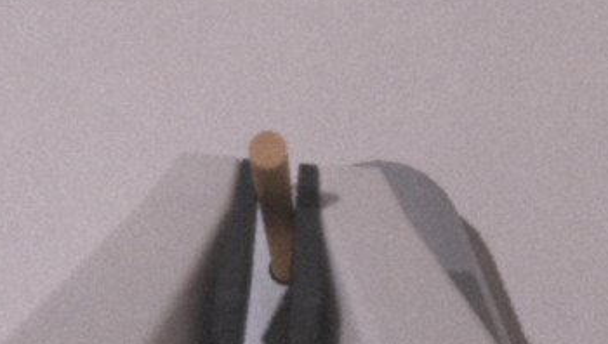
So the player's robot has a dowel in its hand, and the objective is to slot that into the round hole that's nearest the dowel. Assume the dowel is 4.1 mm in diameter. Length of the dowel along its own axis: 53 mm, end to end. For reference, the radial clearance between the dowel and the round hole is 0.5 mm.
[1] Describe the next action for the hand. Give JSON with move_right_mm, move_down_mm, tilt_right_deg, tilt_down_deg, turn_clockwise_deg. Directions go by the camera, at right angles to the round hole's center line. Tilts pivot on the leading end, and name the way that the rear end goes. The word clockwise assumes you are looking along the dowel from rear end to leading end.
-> {"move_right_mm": 0.0, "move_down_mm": 0.2, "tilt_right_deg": 0, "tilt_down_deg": 0, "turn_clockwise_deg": 0}
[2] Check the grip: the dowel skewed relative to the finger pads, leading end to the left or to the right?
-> Right
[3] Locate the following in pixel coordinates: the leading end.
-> (286, 266)
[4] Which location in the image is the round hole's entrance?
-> (286, 268)
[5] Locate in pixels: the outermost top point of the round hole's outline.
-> (285, 251)
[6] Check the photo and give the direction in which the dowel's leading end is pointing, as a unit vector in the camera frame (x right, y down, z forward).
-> [0.05, 0.39, 0.92]
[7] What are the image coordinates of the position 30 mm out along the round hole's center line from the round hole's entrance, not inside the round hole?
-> (274, 211)
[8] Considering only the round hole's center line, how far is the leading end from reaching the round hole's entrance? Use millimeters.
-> Hard to tell when looking along the axis: about 0 to 15 mm. A side view would settle it.
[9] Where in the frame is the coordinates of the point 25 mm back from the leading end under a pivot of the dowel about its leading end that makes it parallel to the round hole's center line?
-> (277, 220)
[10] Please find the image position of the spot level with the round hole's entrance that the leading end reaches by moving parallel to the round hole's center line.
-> (286, 267)
